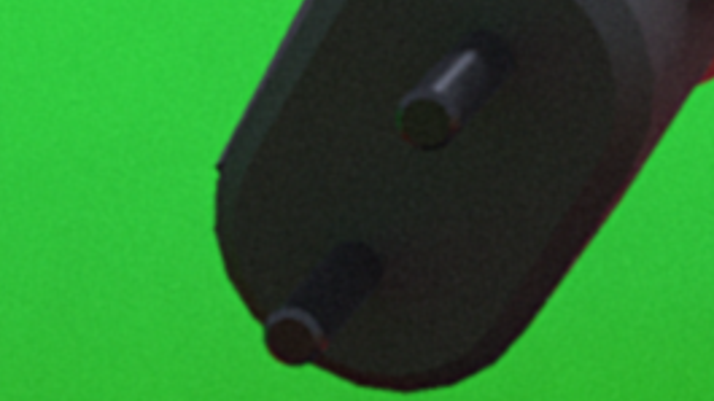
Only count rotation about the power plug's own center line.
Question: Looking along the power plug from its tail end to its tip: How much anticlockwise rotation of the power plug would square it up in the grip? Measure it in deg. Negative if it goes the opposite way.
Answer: +31
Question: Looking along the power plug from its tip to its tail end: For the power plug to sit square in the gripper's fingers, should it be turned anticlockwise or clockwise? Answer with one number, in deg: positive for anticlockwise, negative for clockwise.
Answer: -31
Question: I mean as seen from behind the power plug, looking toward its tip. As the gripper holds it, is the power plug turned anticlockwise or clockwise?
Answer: clockwise
